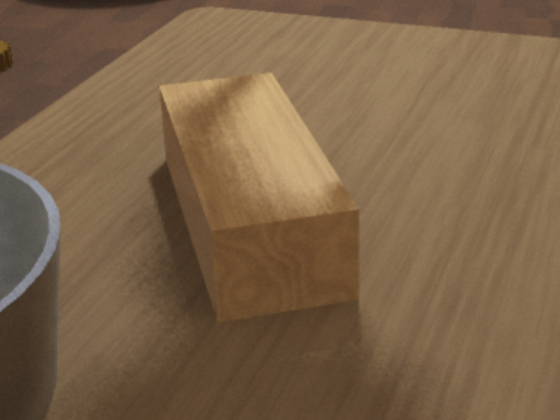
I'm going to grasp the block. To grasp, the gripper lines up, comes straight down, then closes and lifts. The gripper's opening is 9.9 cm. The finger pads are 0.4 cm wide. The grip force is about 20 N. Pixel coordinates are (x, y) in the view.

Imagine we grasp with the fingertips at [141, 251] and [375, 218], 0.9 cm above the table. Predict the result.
It's held firmly, and lifts cleanly.
